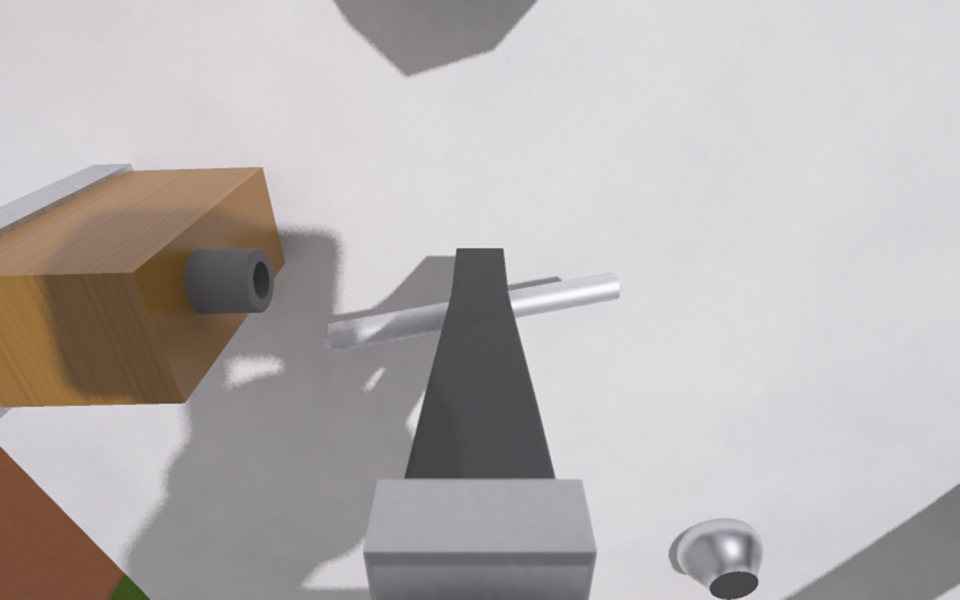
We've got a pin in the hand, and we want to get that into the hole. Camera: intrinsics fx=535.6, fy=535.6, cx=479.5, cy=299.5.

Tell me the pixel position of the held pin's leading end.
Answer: (326, 338)
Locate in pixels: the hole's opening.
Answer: (261, 280)
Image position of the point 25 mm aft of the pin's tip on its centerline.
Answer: (421, 321)
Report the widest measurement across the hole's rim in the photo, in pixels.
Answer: 38
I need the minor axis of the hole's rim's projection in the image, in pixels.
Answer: 16
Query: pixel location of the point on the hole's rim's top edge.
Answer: (261, 261)
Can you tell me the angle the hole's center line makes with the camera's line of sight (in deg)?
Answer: 67
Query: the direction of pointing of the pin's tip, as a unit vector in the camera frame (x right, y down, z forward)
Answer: [-0.98, 0.18, -0.04]
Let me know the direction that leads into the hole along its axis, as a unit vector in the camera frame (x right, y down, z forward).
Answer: [-1.00, 0.02, 0.02]
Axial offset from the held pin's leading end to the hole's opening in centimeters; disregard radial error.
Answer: 0.77 cm
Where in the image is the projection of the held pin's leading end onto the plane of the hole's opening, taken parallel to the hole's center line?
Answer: (297, 339)
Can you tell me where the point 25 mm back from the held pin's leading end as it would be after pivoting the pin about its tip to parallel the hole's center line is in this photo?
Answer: (422, 336)
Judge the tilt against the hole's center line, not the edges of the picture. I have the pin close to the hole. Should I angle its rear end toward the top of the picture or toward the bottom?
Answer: Bottom
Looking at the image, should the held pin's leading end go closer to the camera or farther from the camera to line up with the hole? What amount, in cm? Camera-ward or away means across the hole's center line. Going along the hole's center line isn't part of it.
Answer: 2.14 cm closer
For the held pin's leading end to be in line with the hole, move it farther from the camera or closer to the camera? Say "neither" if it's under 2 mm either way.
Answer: closer
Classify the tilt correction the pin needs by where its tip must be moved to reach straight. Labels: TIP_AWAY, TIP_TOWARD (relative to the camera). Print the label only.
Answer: TIP_AWAY
